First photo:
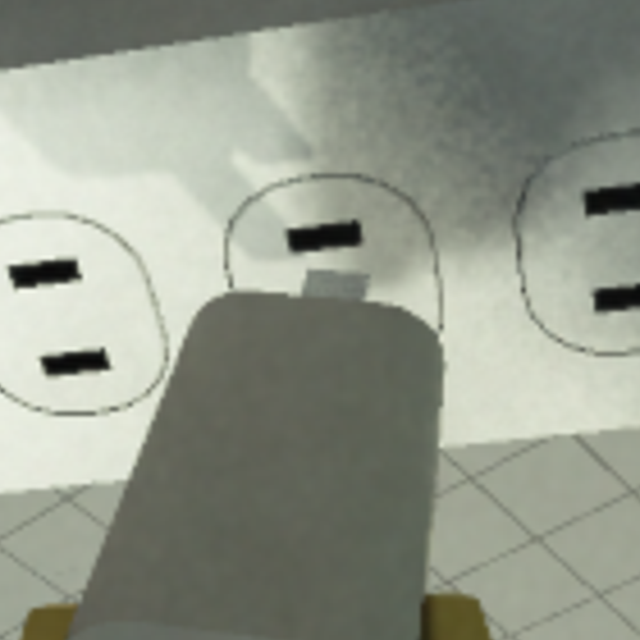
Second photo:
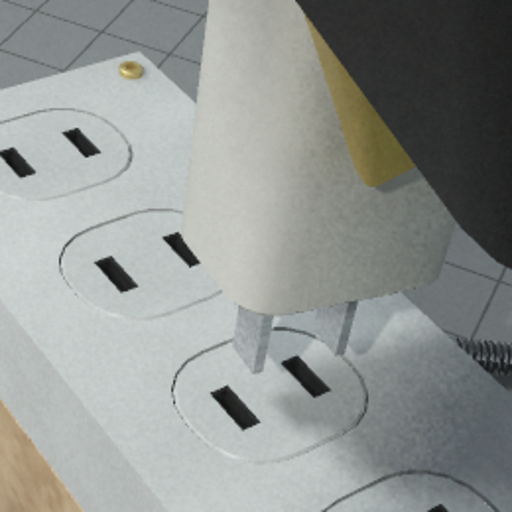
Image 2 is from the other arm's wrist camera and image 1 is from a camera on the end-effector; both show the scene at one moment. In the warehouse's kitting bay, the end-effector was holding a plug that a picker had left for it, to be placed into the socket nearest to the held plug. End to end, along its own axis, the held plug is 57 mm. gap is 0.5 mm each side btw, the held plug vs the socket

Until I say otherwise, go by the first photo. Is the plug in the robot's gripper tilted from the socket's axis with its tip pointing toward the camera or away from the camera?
Away
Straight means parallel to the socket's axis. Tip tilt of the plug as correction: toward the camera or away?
As correction, the tip should be tilted 2° toward the camera.
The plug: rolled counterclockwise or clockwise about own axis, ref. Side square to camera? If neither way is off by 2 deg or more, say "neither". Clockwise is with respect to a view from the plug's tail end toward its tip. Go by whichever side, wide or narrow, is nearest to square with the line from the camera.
Counterclockwise
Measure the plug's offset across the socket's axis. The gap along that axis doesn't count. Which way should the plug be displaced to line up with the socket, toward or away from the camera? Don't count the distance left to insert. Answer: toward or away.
away
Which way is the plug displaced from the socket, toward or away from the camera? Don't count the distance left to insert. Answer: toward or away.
toward
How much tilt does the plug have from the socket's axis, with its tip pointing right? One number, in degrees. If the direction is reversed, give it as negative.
+6
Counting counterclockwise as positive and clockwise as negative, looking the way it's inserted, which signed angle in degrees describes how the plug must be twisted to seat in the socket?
11°
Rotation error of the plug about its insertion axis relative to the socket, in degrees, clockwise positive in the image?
+11
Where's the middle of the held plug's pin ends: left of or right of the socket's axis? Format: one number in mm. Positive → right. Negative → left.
+0.6
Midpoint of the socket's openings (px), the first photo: (334, 285)
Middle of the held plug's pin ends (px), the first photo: (338, 326)
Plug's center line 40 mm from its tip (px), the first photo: (270, 616)
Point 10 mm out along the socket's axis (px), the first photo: (332, 341)
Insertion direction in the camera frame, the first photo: [0.06, -0.52, 0.85]
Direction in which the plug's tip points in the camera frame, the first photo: [0.17, -0.48, 0.86]
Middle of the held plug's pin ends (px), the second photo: (288, 352)
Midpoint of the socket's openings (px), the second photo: (270, 391)
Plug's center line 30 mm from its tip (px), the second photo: (329, 156)
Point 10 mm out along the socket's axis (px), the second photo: (283, 342)
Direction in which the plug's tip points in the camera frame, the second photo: [-0.08, 0.73, 0.68]
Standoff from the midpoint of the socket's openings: 8.4 mm
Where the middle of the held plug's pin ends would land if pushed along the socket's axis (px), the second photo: (277, 393)
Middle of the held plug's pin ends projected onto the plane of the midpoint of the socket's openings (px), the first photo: (340, 279)
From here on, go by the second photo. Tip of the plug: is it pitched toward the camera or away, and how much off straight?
Toward, 6°
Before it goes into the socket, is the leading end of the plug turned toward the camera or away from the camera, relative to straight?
toward
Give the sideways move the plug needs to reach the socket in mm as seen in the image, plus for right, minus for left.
-0.9 mm
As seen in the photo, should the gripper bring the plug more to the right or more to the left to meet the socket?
It should bring it more to the left.
